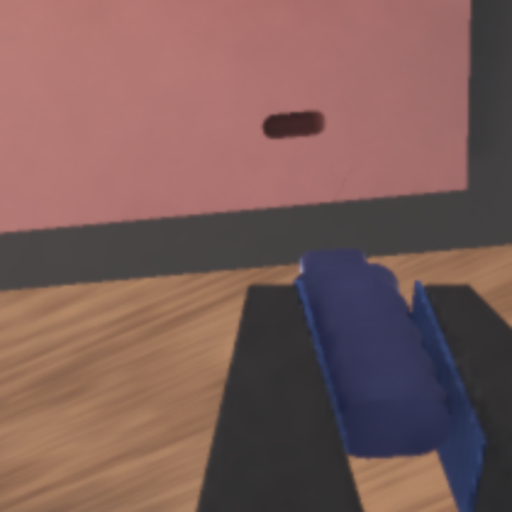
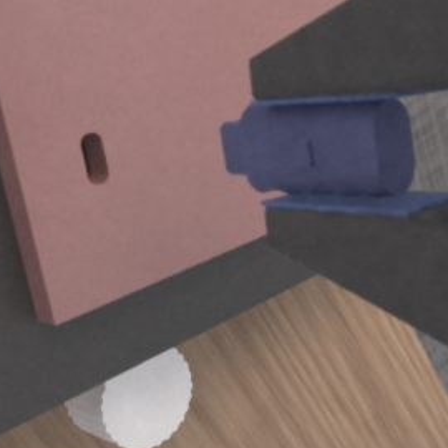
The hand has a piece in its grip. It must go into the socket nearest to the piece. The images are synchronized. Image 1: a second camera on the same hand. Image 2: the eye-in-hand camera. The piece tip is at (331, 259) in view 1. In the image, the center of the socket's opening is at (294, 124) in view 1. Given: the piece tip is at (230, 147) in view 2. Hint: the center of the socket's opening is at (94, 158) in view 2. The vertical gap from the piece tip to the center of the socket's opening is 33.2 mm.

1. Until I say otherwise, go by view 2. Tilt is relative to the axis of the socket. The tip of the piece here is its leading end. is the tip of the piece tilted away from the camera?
no

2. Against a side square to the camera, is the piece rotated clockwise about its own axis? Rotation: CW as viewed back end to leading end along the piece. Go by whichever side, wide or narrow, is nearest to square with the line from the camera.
No

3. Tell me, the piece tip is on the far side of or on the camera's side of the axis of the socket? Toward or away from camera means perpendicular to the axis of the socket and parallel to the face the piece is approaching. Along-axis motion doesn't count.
Far side

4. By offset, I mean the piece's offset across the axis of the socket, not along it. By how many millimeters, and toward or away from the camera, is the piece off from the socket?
1.7 mm away from the camera.

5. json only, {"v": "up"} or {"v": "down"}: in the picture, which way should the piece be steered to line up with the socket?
{"v": "down"}

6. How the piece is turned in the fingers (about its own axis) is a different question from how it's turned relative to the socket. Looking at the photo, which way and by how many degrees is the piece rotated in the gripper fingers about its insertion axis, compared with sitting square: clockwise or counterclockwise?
counterclockwise, 4°

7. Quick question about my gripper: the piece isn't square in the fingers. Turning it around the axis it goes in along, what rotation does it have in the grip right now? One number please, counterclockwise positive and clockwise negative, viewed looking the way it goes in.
4°
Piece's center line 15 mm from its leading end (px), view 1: (360, 339)
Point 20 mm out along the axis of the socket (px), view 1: (322, 208)
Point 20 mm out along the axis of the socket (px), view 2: (165, 160)
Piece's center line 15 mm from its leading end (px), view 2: (308, 147)
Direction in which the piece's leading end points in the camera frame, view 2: [-0.75, 0.00, 0.67]
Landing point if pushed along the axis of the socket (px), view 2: (104, 147)
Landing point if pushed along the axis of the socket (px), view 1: (283, 112)
